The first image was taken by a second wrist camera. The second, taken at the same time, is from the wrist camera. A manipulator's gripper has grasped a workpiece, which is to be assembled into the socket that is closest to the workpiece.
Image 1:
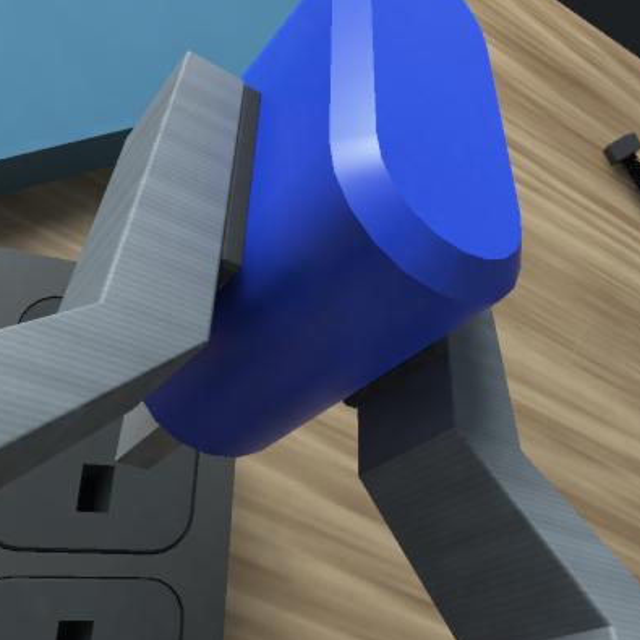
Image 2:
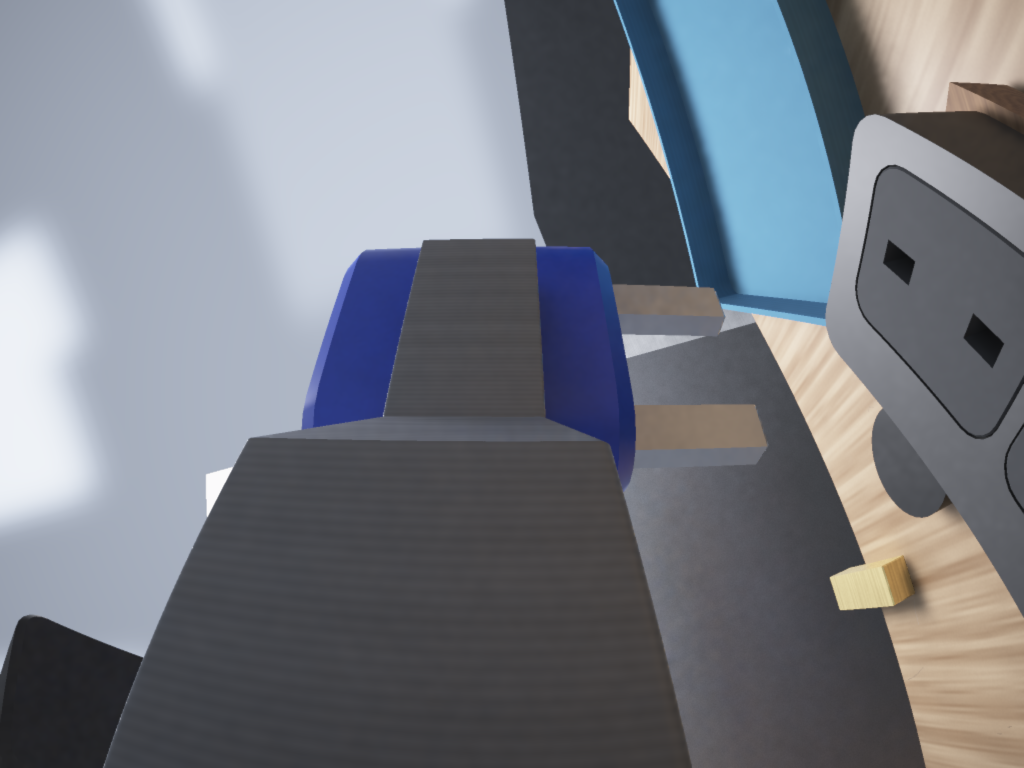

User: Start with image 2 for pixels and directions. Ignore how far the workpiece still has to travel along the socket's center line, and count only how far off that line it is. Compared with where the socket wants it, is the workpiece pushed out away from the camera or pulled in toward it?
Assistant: Pushed out

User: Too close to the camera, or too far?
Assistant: Too far.

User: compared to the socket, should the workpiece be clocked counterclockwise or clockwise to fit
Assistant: counterclockwise

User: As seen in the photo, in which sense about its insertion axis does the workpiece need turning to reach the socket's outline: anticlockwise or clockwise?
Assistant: anticlockwise

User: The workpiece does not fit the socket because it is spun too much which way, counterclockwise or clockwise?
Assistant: clockwise

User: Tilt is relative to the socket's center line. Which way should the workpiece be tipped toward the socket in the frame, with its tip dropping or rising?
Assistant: rising

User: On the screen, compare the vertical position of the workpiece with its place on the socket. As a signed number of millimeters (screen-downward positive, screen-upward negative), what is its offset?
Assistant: +0.9 mm
